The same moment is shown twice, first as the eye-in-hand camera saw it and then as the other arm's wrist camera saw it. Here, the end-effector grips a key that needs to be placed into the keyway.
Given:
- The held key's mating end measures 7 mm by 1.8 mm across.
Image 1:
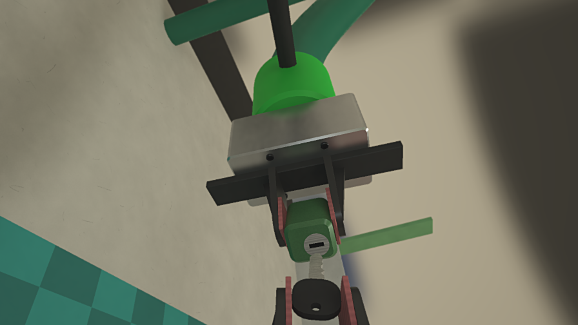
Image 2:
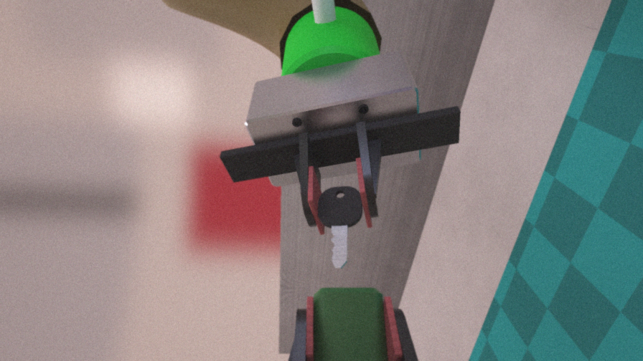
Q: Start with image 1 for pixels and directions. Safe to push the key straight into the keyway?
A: No. Swing the key's back end 3° right and 6° toward the camera, pivoting on its tip. Twist it 13° counterclockwise, as seen from its back end. Then slide it straight in.
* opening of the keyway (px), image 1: (316, 245)
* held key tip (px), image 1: (317, 255)
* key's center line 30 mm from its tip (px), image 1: (316, 301)
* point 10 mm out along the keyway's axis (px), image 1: (317, 255)
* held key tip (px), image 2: (338, 268)
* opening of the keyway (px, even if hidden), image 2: (339, 293)
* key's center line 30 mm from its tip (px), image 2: (340, 203)
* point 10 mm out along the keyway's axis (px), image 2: (338, 267)
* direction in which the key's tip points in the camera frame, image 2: [-0.06, 0.84, -0.53]
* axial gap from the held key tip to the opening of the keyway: 10 mm
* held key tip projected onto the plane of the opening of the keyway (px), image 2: (338, 293)
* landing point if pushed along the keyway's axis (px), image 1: (316, 244)
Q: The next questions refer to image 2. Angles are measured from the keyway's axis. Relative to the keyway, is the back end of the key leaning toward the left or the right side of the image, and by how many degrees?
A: Toward the right side, 3 degrees
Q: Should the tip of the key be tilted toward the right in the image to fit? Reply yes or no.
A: yes
